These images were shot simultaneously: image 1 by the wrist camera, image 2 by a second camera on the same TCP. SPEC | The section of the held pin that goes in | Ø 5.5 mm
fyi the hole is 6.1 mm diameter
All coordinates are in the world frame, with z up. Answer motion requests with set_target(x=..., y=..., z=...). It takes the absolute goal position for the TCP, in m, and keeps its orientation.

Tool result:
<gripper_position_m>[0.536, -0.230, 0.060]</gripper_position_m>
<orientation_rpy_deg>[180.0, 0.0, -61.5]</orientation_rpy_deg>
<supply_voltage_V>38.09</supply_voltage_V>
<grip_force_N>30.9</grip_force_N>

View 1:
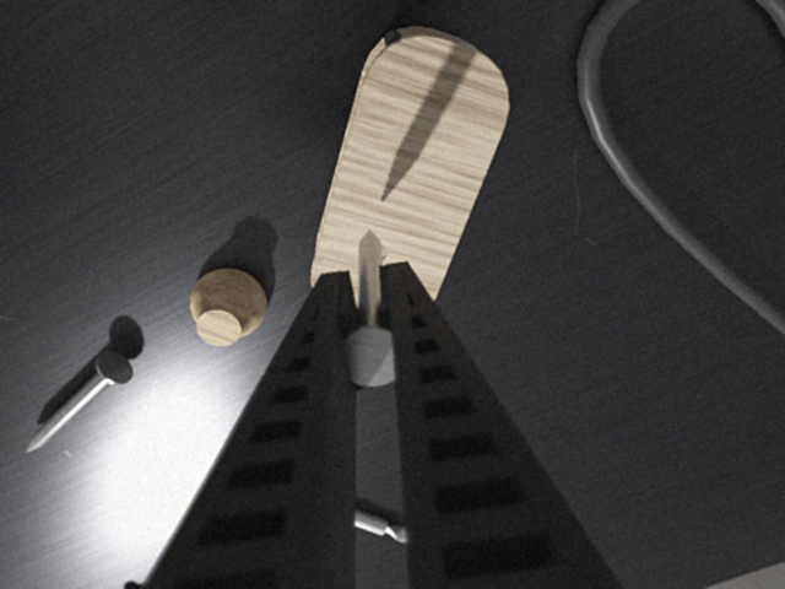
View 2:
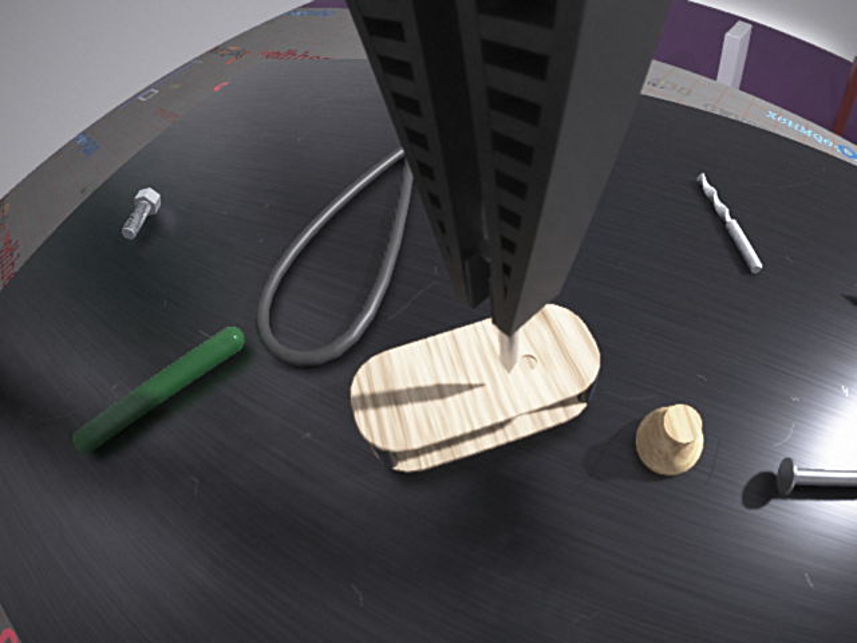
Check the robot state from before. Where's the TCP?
[0.536, -0.230, 0.060]
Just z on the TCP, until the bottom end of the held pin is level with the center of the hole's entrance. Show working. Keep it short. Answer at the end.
Now at [0.536, -0.230, 0.060]
Move by [0.000, 0.000, -0.005]
x: 0.536 + 0.000 = 0.536
y: -0.230 + 0.000 = -0.230
z: 0.060 - 0.005 = 0.055
Answer: set_target(x=0.536, y=-0.230, z=0.055)
